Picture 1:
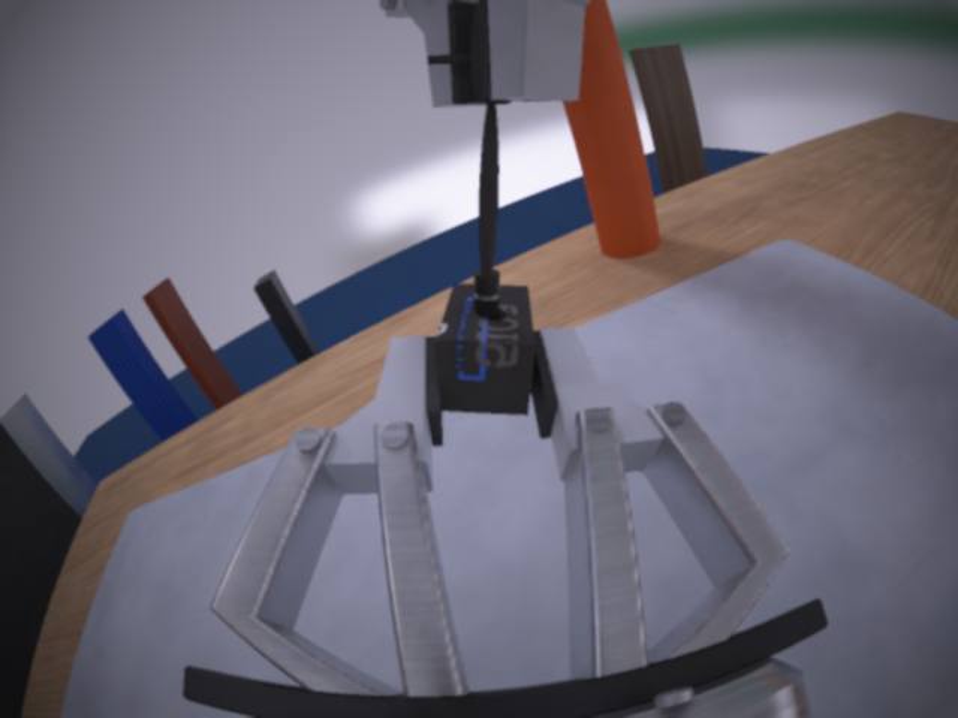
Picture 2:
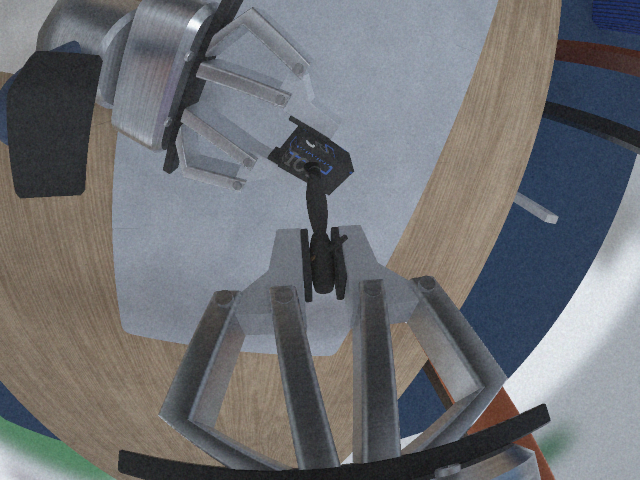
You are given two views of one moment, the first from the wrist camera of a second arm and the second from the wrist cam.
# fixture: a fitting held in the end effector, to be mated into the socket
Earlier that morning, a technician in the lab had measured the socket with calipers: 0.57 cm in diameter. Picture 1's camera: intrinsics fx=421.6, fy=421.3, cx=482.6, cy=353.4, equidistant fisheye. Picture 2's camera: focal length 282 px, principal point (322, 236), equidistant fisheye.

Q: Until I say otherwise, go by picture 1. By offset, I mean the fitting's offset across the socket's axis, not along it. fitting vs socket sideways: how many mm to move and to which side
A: 1.5 mm, right

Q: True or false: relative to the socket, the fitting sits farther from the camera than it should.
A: True

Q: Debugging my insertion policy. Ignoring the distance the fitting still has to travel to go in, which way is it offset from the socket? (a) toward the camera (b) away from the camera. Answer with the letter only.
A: b
